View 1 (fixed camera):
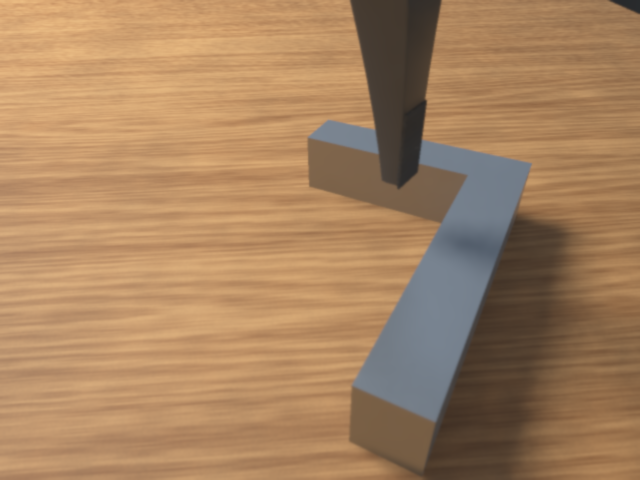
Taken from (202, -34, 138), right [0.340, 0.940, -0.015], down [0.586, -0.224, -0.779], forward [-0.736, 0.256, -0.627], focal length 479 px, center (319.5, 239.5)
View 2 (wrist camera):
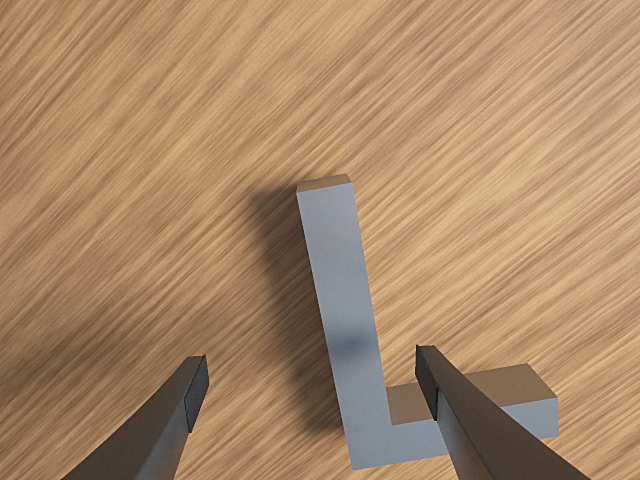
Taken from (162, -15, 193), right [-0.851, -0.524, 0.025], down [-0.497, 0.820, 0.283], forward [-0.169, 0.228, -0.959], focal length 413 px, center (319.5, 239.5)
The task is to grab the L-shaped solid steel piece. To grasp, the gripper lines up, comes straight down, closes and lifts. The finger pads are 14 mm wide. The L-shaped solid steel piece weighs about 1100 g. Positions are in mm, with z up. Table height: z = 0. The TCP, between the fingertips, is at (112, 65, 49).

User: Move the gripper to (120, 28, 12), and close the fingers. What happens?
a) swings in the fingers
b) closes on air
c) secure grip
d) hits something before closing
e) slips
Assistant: a

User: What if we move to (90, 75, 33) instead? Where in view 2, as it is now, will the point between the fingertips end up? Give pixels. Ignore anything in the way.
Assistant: (342, 382)

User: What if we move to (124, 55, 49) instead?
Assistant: (300, 330)

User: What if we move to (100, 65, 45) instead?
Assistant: (337, 371)
